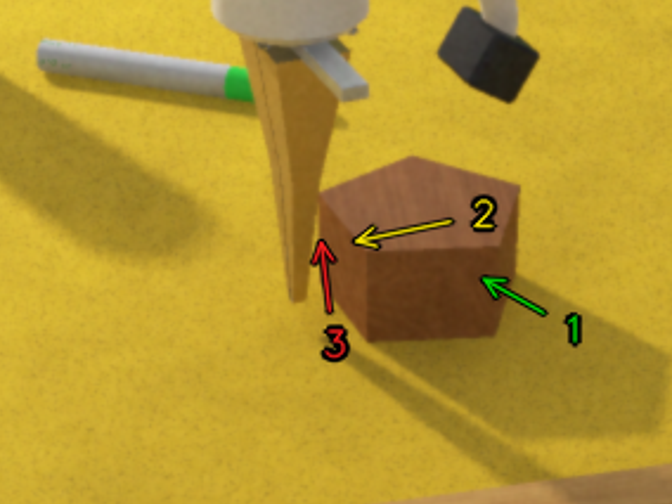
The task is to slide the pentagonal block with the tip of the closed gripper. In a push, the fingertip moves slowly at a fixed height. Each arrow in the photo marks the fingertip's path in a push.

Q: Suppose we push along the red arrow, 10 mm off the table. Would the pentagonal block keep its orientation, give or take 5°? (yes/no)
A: no
